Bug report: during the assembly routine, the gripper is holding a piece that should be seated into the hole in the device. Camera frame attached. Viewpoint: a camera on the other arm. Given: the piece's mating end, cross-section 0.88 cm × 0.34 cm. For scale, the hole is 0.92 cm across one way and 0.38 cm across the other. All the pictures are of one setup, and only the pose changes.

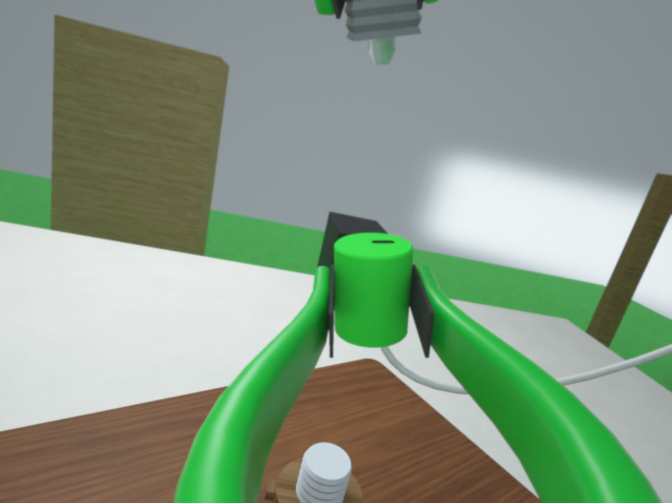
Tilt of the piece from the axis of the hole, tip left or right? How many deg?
Right, 4°
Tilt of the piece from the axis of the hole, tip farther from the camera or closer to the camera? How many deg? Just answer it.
Farther, 13°
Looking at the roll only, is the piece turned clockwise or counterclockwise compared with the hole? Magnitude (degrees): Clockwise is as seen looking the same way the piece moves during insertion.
Counterclockwise, 4°

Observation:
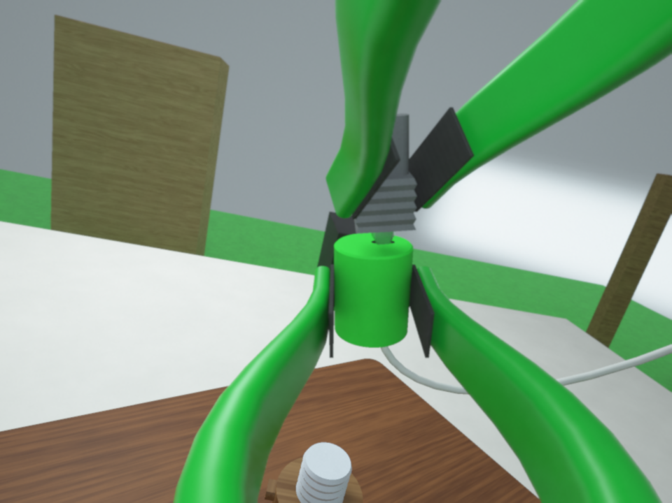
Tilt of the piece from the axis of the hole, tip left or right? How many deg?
Right, 3°
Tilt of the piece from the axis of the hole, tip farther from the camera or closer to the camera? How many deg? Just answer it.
Farther, 4°
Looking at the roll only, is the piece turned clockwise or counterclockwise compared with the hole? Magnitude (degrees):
0°

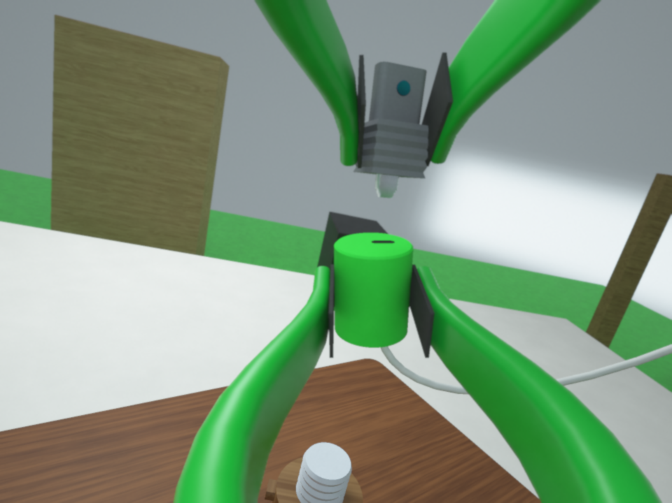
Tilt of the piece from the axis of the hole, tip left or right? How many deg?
Left, 5°
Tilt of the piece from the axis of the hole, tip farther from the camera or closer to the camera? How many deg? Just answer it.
Closer, 10°
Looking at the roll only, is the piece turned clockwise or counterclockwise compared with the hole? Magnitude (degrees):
Counterclockwise, 16°
